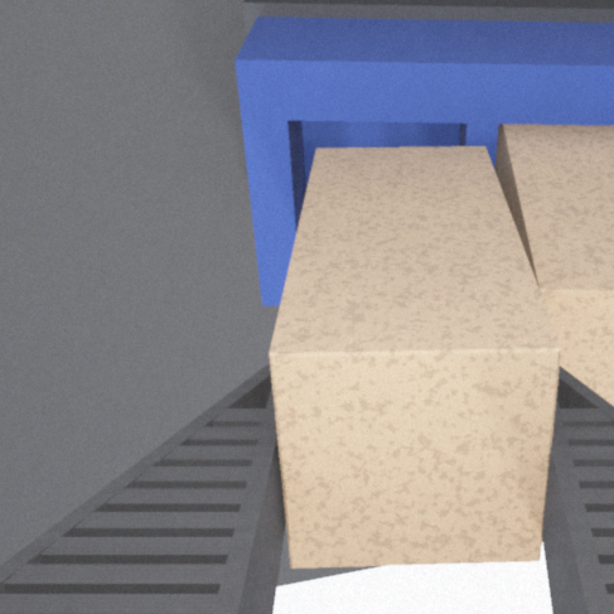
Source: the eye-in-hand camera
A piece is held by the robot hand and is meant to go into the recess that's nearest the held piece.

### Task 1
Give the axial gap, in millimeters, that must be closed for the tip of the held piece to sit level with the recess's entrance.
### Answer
6 mm

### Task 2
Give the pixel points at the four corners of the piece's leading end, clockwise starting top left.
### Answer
(316, 147), (485, 145), (479, 295), (325, 298)

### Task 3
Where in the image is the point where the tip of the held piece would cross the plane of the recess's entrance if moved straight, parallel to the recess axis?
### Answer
(402, 211)

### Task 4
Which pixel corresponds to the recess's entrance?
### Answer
(378, 202)

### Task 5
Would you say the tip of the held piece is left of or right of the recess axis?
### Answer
Right

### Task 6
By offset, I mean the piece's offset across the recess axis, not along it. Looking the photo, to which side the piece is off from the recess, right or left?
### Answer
Right

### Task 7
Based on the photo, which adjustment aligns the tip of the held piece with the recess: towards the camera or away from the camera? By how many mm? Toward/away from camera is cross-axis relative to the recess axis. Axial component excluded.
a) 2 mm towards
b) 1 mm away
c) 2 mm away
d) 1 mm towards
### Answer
a

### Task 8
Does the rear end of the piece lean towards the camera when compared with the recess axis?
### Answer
Yes

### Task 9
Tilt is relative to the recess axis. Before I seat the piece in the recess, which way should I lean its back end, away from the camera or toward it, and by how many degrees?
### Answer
Away from the camera, by 7 degrees.

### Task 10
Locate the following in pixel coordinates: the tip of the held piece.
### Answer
(401, 225)

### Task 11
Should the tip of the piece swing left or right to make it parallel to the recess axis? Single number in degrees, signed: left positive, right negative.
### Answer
-2

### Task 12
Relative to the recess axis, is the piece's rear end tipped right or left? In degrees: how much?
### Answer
2 degrees right
